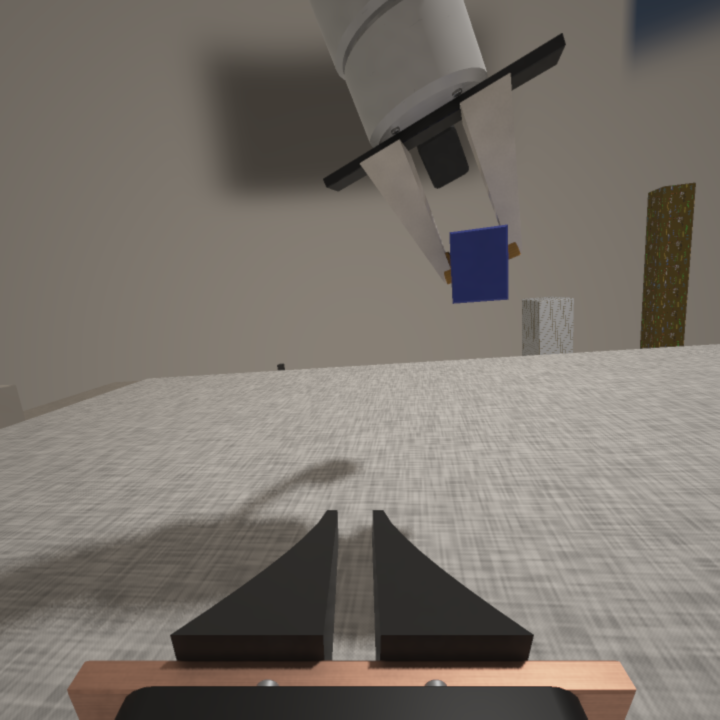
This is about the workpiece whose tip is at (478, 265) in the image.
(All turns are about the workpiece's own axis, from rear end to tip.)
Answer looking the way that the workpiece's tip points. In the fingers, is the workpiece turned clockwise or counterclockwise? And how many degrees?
17 degrees counterclockwise
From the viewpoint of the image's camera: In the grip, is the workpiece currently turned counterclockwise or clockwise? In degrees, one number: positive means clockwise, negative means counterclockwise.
17
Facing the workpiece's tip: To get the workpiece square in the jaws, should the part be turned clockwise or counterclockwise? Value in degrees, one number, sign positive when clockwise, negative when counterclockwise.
-17
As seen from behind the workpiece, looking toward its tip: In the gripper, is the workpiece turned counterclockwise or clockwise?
counterclockwise
